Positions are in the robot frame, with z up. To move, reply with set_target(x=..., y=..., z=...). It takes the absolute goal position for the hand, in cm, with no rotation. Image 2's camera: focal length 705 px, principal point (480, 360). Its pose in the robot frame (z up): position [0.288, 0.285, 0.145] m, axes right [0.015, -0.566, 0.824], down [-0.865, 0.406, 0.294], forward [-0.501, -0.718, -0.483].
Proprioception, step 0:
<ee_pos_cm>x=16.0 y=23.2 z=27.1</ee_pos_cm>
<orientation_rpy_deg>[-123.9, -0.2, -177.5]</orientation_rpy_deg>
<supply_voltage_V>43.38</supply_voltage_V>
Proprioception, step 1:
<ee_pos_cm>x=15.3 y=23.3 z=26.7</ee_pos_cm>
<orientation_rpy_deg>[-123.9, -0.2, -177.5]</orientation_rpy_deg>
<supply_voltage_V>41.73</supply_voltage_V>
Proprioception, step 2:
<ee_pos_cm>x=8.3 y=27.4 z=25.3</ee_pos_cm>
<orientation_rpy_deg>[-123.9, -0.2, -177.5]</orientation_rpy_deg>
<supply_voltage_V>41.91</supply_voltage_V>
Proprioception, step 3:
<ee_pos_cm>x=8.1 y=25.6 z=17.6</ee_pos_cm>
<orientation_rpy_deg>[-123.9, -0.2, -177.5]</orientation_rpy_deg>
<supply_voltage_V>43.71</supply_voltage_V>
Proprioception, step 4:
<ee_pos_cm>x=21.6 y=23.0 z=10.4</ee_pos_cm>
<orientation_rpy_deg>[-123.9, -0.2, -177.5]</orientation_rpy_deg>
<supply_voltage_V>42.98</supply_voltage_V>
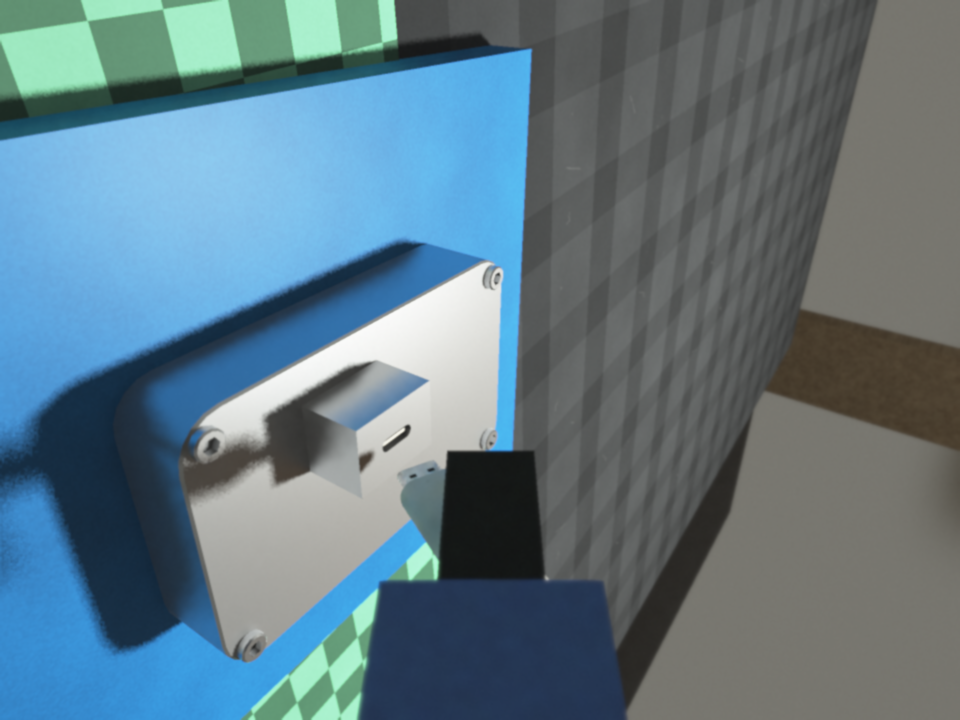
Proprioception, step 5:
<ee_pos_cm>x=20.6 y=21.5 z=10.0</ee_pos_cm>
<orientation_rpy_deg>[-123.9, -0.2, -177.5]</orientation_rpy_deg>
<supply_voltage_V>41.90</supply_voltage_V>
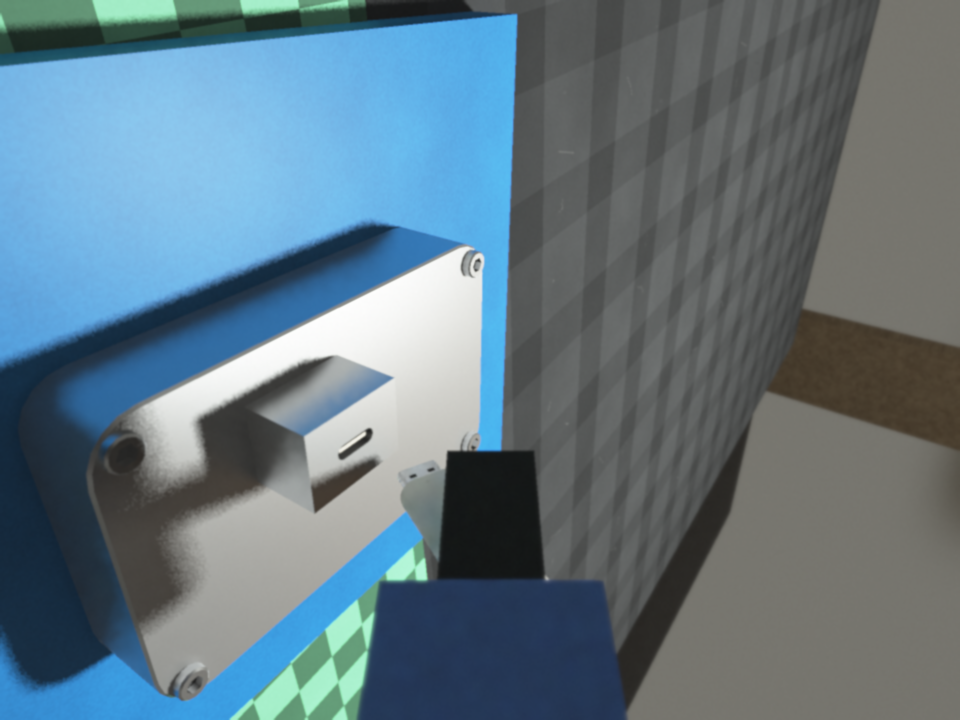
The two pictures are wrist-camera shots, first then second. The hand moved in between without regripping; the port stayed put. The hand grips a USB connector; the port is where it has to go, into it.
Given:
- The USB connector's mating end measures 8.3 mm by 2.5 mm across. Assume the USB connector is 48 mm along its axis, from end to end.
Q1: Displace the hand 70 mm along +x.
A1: set_target(x=27.6, y=21.5, z=10.0)
